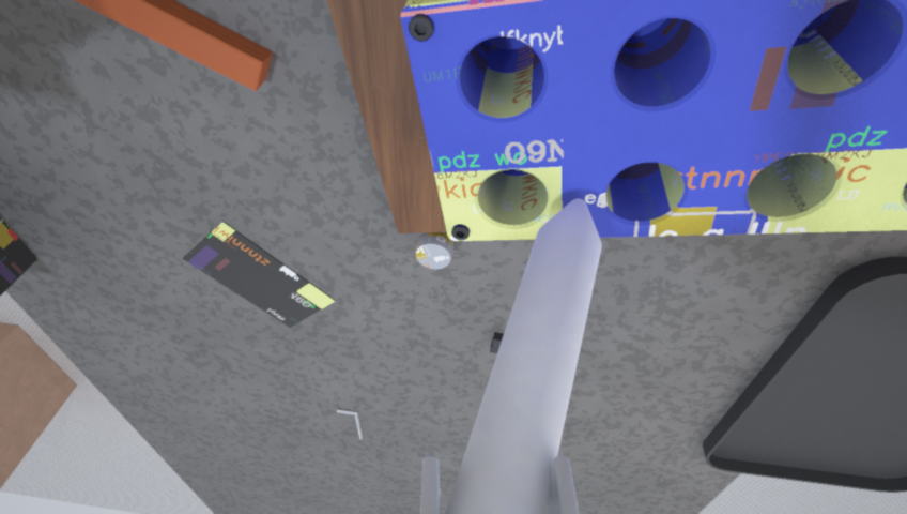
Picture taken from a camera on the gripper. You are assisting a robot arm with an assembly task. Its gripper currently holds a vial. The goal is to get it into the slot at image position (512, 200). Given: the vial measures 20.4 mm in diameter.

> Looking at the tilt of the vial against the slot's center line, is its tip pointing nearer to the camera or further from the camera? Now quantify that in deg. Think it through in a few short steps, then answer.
If it were straight, the vial would be seen about 39° from end-on
It's seen about 42° from end-on
Its back end leans 42 - 39 = 3° further from the camera, so its tip points nearer to the camera
Answer: 3 deg nearer

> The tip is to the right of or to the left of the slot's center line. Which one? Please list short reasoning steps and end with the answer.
Tip at (578, 204), slot at (512, 200)
Gap along the axis ≈ 0.7 mm
Pushed straight in, it lands at (578, 203)
Its miss has a component of 66.3 px to the right
Scale that way ≈ 2.98 px/mm
Offset = 66.3 / 2.98 = 22.2 mm
Answer: Right

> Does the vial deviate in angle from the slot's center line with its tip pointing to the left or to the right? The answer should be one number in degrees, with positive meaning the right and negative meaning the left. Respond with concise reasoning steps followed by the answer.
Tip at (578, 204)
50 mm back along its center line: (546, 323)
If it were straight, that would be at (586, 322)
The difference has a component of 39.4 px to the left
At about 3.76 px/mm, that's 39.4 / 3.76 = 10.5 mm
Its back end leans asin(10.5 / 50) = 12° that way, so its tip points to the right
Answer: 12

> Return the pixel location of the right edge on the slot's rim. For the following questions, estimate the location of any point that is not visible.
(548, 200)

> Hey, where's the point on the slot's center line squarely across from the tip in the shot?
(512, 201)
